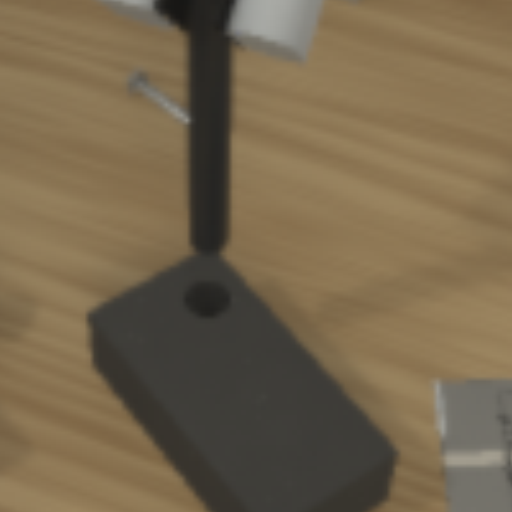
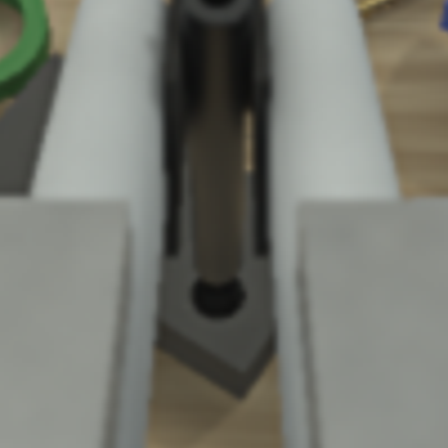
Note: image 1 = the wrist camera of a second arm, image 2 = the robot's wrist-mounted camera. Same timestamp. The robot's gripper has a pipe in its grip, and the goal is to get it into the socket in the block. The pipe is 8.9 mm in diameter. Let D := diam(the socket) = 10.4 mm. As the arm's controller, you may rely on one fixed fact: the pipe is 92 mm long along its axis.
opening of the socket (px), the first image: (207, 298)
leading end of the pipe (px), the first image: (208, 238)
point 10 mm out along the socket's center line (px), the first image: (207, 272)
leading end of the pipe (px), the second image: (217, 260)
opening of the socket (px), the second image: (218, 294)
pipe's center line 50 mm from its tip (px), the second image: (217, 140)
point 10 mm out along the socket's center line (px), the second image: (217, 277)
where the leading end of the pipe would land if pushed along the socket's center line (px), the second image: (218, 298)
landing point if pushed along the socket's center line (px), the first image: (208, 296)
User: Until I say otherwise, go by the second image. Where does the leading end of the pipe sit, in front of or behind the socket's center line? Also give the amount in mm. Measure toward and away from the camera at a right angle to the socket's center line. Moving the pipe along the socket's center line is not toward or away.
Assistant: in front, 0.7 mm
